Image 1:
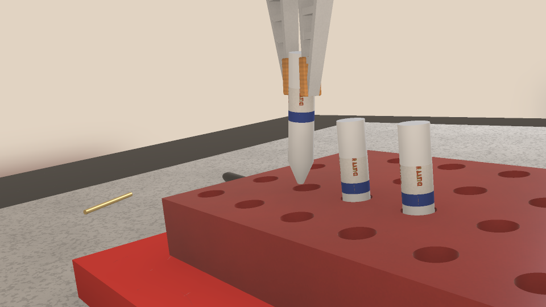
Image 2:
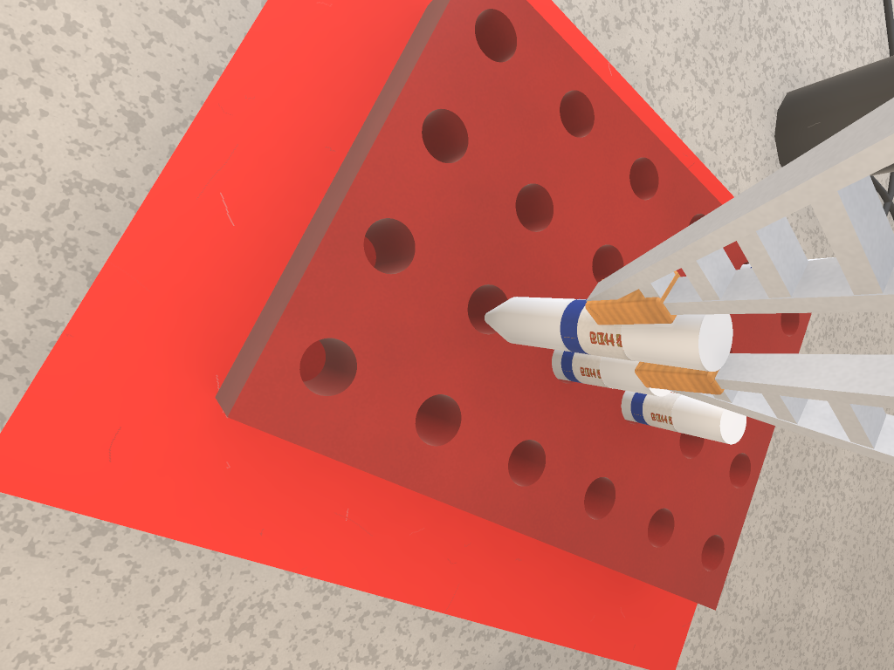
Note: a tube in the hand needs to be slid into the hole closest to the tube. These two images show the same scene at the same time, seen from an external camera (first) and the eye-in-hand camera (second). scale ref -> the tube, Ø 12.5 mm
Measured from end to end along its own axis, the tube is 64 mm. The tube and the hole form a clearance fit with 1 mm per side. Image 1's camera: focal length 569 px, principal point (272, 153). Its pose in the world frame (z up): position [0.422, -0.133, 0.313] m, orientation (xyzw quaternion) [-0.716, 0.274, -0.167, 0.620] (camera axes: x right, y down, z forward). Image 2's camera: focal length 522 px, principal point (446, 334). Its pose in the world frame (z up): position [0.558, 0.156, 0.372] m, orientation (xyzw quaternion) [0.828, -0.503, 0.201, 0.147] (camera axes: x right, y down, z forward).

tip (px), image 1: (300, 183)
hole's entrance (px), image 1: (306, 187)
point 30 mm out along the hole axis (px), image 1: (301, 128)
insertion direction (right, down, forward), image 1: [0.10, 0.98, 0.18]
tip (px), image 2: (488, 317)
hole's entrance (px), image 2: (488, 309)
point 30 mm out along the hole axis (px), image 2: (557, 309)
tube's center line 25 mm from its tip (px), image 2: (555, 323)
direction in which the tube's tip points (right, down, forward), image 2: [-0.59, -0.09, 0.80]
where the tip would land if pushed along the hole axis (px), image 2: (483, 317)
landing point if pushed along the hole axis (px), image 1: (301, 188)

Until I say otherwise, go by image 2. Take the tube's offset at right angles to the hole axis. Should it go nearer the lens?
No

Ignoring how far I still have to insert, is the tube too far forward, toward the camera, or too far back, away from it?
It's too far forward.

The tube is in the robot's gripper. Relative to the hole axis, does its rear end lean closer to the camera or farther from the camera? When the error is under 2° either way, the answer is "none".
farther

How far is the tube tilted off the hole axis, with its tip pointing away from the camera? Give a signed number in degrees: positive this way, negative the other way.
-8

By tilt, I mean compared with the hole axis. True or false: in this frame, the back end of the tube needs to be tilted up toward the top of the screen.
True

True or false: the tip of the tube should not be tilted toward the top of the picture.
True
